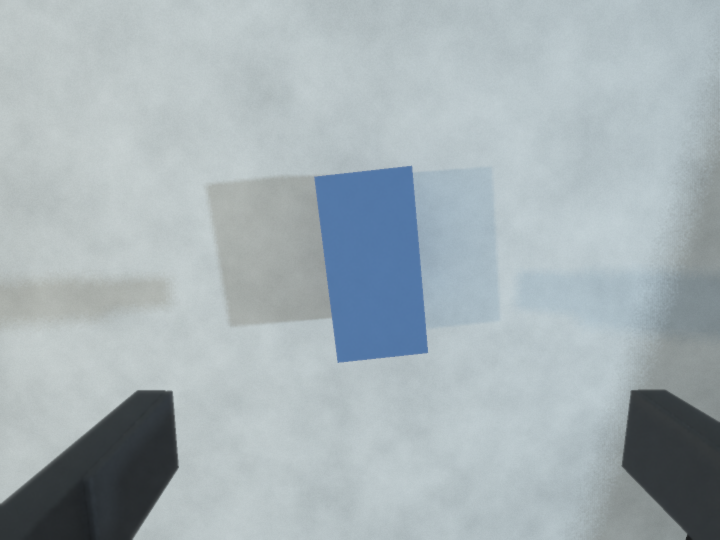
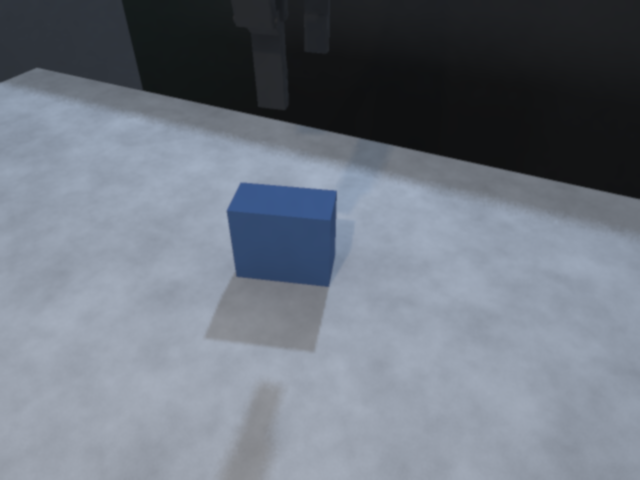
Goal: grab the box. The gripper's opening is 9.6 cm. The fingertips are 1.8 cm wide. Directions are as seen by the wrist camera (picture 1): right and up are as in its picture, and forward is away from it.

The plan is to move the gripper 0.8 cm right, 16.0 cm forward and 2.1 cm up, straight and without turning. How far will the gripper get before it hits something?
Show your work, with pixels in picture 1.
Path of the gripper's tip: (402, 428) to (388, 291)
Height above the table: 18.8 cm to 2.7 cm
Nothing is in the way.
Answer: All the way

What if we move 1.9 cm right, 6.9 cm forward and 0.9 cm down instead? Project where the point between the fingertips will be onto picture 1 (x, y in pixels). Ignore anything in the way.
(435, 384)

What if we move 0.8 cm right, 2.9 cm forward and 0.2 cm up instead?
(421, 384)
